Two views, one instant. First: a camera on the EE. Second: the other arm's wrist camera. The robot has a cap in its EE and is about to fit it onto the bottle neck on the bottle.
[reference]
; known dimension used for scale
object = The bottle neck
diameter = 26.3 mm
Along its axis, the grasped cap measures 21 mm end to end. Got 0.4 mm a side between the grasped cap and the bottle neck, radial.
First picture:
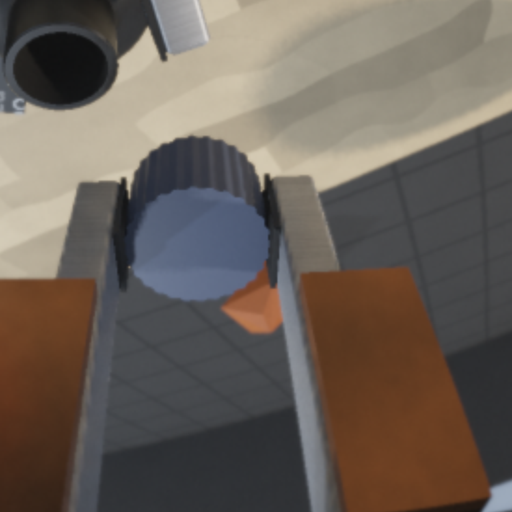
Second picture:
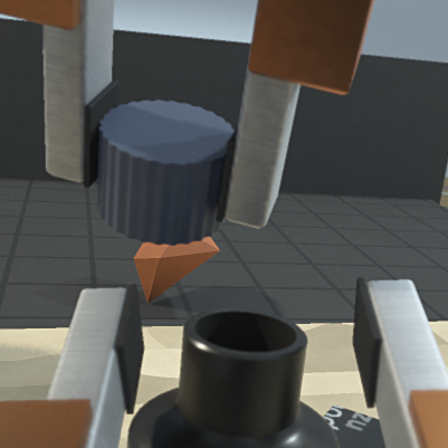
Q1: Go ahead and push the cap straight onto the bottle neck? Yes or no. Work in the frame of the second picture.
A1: No. Tilt the cap's rear end 3° to the left and 19° away from the viewer, pivoting on its leading end. Shift the cap 0.0211 m to the right and 0.0339 m toward the viewer. Then guide it straight on.

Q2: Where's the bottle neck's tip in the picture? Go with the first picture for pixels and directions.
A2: (60,70)

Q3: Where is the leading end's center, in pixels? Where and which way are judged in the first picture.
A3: (195,192)

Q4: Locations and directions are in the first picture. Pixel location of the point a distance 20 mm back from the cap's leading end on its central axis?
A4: (197,244)

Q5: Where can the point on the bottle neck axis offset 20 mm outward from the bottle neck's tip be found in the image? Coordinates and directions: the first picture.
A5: (59,134)

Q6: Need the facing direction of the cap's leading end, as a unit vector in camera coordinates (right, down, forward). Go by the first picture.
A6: [-0.01, -0.54, 0.84]

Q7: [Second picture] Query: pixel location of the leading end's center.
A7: (162,208)

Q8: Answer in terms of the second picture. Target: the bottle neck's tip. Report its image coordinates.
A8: (245,330)

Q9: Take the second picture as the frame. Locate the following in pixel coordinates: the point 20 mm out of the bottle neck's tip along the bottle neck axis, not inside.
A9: (255,239)

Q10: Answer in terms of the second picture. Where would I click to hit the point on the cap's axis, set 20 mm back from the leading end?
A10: (169,134)

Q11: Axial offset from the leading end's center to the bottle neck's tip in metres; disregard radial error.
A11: 0.0164 m

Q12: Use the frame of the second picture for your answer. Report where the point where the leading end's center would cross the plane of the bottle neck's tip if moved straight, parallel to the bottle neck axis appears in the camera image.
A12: (158,271)

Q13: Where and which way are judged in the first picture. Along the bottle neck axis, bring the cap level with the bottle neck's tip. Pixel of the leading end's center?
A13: (186,142)

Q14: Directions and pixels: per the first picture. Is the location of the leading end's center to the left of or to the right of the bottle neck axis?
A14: Right

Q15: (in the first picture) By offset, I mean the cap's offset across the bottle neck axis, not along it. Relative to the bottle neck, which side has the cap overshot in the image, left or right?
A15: Right
